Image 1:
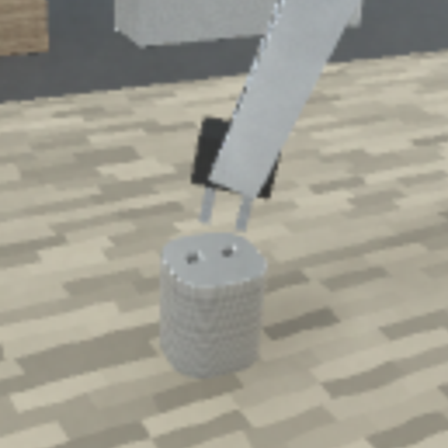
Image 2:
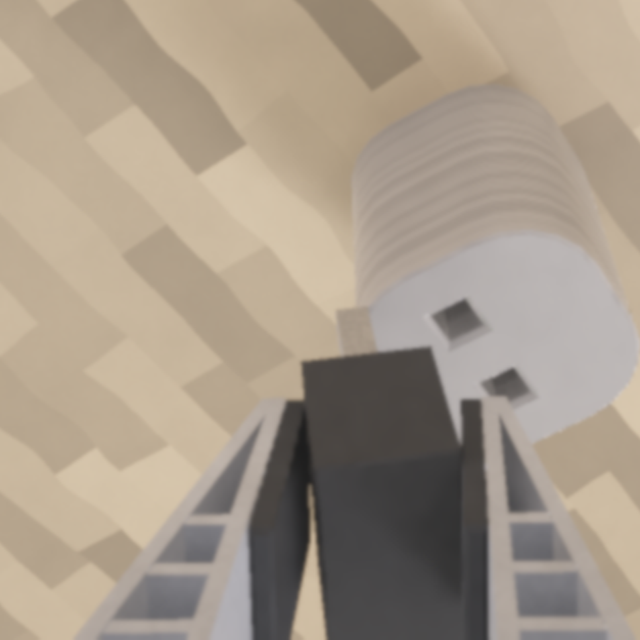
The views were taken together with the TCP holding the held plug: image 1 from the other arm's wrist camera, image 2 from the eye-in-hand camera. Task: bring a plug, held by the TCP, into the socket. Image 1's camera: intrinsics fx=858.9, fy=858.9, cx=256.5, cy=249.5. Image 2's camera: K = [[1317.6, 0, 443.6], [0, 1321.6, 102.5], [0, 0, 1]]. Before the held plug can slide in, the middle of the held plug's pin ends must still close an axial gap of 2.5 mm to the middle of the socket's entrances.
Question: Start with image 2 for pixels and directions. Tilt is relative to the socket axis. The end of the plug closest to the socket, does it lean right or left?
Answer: It leans left.
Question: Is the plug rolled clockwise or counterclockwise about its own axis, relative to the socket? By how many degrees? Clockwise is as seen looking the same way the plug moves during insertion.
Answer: Clockwise, 28 deg
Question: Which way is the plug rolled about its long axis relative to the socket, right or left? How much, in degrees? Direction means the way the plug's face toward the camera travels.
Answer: Right, 28 deg
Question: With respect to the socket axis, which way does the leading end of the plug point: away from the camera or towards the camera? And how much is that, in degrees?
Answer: Away, 7 deg
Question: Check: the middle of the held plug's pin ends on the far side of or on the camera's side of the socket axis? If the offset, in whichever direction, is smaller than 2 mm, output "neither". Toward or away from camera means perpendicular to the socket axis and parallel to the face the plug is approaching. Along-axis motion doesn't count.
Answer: Camera's side
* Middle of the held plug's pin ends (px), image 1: (222, 224)
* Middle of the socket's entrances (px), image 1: (211, 253)
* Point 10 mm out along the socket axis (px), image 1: (213, 225)
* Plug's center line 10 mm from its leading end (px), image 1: (227, 199)
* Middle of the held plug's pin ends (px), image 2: (355, 367)
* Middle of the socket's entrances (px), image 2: (482, 358)
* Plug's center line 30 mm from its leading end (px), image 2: (388, 542)
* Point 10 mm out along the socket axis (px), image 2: (491, 417)
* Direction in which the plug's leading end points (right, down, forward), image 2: [-0.17, -0.36, 0.92]
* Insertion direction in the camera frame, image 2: [-0.08, -0.48, 0.87]
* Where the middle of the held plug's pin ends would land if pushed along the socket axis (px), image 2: (354, 353)
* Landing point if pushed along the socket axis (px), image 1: (222, 230)
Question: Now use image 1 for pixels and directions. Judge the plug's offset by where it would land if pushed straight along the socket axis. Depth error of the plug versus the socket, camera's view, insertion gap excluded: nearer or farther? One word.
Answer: farther
